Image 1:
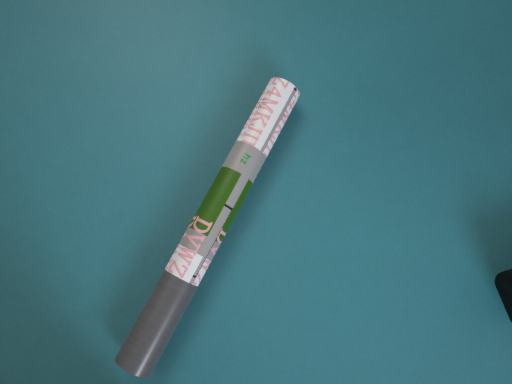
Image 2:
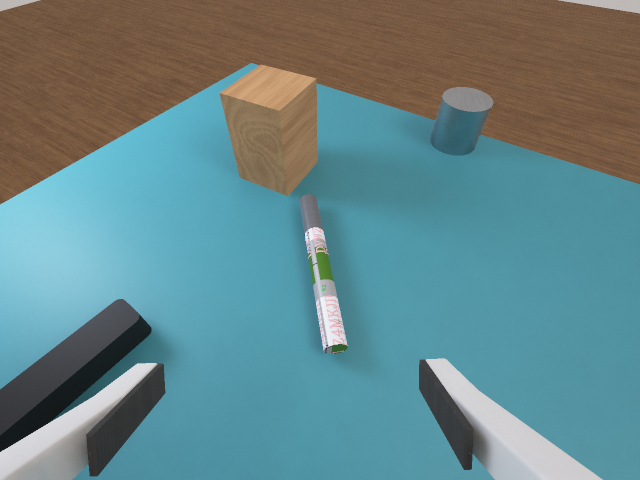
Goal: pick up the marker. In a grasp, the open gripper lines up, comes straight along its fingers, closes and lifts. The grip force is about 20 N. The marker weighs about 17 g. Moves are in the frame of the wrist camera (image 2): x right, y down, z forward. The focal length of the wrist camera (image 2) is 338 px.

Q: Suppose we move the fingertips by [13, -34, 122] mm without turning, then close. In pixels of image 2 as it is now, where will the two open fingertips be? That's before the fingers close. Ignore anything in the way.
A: [260, 262] and [387, 261]

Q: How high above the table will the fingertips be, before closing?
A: 23 mm

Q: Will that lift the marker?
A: No.

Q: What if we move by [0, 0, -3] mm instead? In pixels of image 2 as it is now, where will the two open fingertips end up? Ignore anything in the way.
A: [161, 381] and [421, 377]

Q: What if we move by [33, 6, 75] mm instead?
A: [279, 336] and [437, 334]

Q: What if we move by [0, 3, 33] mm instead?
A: [198, 355] and [397, 352]

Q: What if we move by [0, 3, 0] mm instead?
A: [165, 387] and [418, 383]

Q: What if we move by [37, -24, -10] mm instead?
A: [259, 320] and [536, 316]

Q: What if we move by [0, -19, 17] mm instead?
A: [184, 315] and [406, 311]

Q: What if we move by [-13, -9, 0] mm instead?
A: [129, 352] and [382, 348]

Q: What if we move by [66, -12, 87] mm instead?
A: [334, 302] and [482, 300]
